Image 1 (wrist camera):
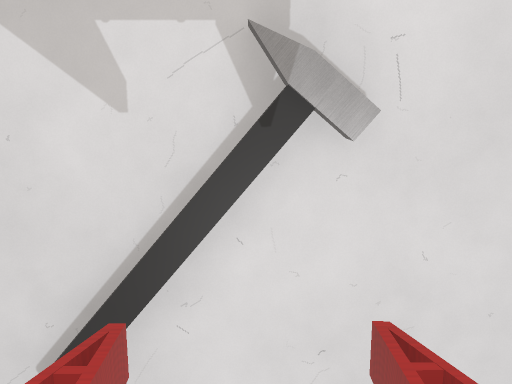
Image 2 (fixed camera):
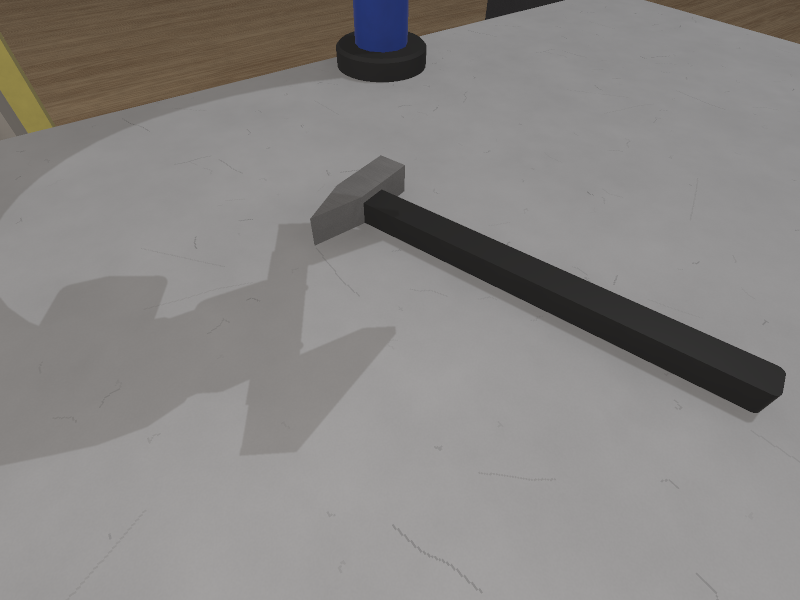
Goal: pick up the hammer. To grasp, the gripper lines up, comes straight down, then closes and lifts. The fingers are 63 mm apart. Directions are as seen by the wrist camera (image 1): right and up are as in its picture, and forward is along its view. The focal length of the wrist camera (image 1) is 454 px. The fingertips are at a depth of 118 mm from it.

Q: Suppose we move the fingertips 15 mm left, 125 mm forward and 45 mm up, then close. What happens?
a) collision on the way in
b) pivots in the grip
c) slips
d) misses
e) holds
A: e

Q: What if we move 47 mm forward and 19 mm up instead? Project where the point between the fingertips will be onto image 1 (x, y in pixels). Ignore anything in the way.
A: (251, 251)

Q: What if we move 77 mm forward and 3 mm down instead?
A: (252, 294)

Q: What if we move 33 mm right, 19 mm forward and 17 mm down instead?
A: (360, 383)

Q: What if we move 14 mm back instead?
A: (248, 370)
